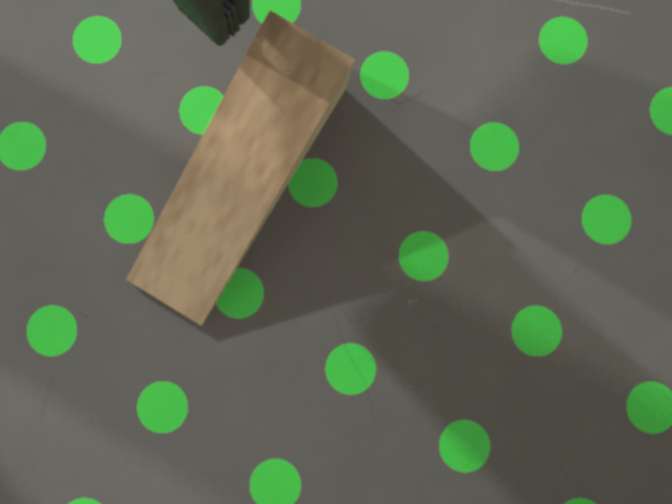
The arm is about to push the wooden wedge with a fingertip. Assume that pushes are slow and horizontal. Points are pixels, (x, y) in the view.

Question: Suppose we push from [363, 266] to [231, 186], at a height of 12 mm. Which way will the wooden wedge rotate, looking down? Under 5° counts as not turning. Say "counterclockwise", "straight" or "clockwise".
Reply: clockwise
